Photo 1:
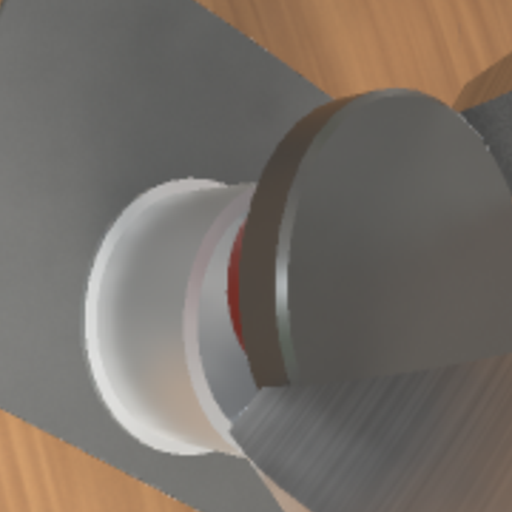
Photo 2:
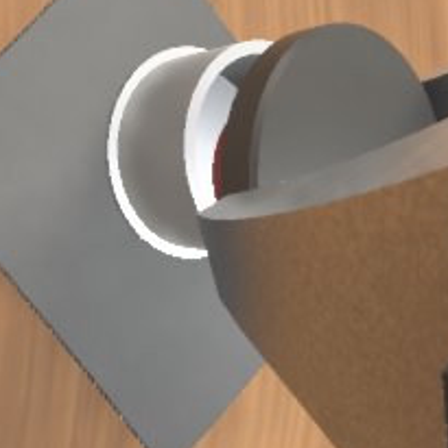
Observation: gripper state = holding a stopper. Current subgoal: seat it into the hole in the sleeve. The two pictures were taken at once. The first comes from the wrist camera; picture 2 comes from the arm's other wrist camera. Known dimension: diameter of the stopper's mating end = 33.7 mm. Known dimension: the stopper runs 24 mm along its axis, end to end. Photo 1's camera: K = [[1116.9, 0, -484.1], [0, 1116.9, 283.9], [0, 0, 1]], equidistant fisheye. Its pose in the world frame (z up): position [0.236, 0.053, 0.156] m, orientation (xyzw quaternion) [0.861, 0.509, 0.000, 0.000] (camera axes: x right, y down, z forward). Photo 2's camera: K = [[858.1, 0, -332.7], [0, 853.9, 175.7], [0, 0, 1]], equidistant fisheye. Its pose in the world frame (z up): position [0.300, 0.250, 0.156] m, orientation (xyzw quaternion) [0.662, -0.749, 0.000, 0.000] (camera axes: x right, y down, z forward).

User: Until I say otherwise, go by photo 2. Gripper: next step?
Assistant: Shift the stopper 5 mm toward the top of the picture and 2 mm away from the viewer. Then push it straight in.
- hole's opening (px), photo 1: (293, 321)
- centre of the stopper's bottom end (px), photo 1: (300, 286)
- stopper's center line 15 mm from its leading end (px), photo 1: (370, 286)
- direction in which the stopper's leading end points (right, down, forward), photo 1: [0.00, 0.00, 1.00]
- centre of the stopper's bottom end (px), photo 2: (268, 174)
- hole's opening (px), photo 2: (267, 148)
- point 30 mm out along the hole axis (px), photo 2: (382, 143)
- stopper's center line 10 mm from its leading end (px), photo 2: (303, 174)
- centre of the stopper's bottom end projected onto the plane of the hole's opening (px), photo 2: (262, 174)
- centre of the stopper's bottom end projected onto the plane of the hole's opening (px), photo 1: (291, 286)
